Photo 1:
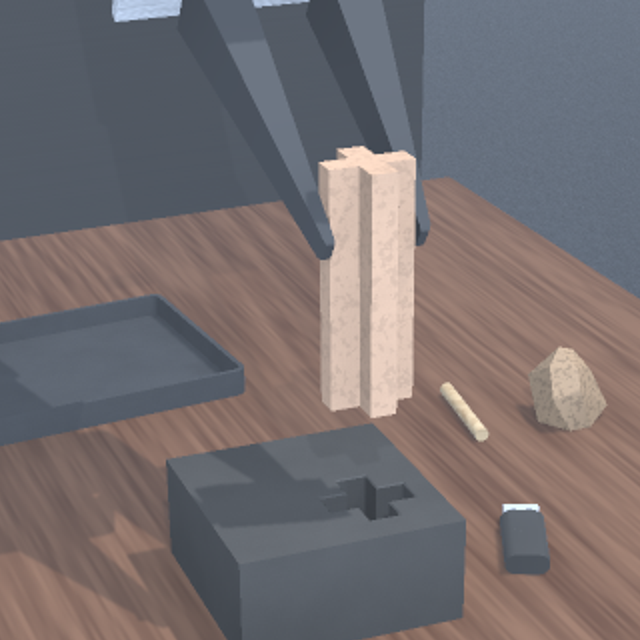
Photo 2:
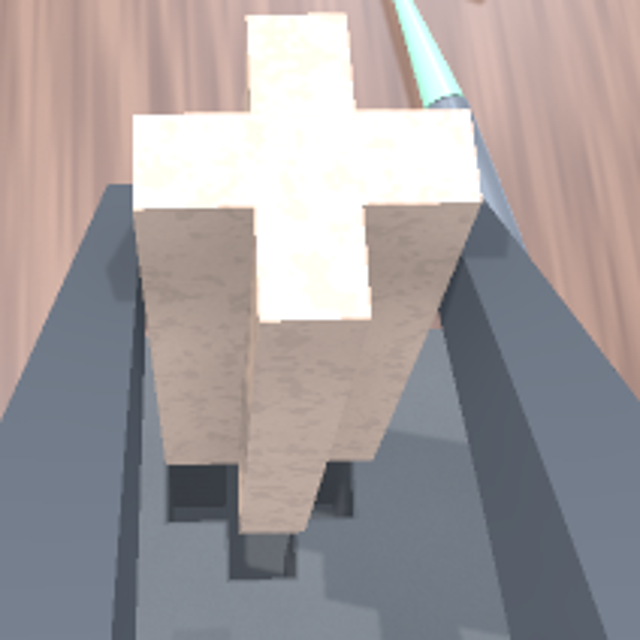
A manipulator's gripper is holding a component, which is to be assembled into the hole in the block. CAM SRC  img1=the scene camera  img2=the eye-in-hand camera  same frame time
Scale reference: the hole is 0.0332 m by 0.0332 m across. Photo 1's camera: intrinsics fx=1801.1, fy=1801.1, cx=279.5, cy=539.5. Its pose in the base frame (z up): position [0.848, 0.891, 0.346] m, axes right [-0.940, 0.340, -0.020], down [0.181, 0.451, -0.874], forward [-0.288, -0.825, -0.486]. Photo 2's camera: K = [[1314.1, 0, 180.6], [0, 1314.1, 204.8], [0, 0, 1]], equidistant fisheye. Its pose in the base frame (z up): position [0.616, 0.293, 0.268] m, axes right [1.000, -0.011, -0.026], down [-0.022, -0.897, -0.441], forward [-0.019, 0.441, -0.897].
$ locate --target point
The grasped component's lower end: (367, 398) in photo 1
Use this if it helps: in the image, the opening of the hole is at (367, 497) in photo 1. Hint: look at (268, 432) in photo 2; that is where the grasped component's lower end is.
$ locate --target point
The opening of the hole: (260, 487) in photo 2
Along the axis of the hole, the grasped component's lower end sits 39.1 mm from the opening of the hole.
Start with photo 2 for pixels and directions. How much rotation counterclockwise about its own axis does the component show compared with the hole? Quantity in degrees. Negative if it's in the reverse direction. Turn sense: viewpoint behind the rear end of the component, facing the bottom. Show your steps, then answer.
Across its bottom, its midline runs from (165, 434) to (371, 429)
Matched to the hole, that would run from (165, 434) to (371, 429)
So it's rolled about 0°
Answer: 0
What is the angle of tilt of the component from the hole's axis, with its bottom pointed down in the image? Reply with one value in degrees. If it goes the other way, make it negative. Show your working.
Bottom at (268, 432)
50 mm back along its center line: (285, 310)
If it were straight, that would be at (284, 310)
The difference has a component of 0.1 px down in the image
At about 8.08 px/mm, that's 0.1 / 8.08 = 0.0 mm
Its rear end leans asin(0.0 / 50) = 0° that way
Answer: 0
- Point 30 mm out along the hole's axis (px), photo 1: (368, 423)
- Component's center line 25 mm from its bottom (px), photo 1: (367, 333)
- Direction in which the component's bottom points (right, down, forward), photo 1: [0.02, 0.87, 0.49]
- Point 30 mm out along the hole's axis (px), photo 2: (266, 442)
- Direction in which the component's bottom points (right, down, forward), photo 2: [0.02, 0.44, 0.90]
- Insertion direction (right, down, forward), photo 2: [0.03, 0.44, 0.90]
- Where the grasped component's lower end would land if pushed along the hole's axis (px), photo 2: (260, 493)
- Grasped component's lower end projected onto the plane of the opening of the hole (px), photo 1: (366, 496)
